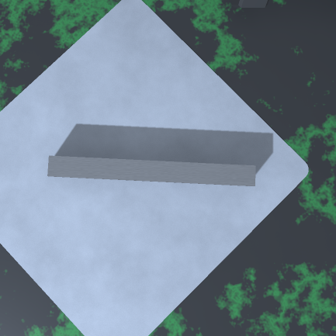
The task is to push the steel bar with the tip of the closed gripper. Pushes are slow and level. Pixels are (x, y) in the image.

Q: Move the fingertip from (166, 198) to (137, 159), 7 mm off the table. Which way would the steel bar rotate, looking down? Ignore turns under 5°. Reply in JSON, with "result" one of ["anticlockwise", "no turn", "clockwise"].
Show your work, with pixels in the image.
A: In the image, it goes mostly up.
The center of mass is at (150, 171).
The push's line passes through the center of mass.
Pushing up, through the center of mass, slides it with almost no turn.
Answer: {"result": "no turn"}
